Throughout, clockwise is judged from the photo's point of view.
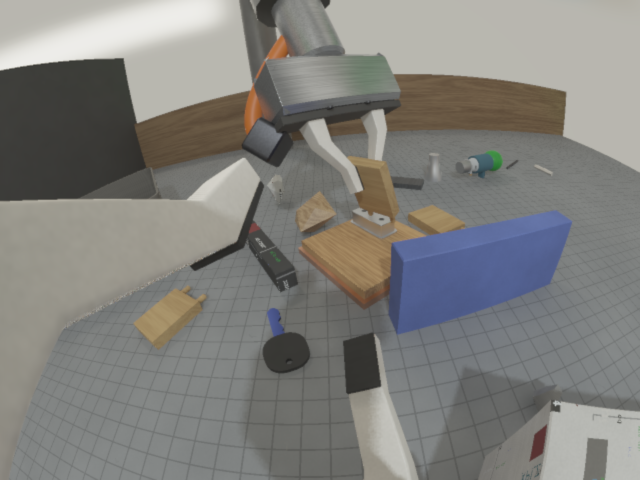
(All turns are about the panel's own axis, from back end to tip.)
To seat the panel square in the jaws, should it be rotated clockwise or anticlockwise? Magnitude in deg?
Clockwise, 12°

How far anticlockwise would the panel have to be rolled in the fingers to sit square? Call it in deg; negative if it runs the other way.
-12
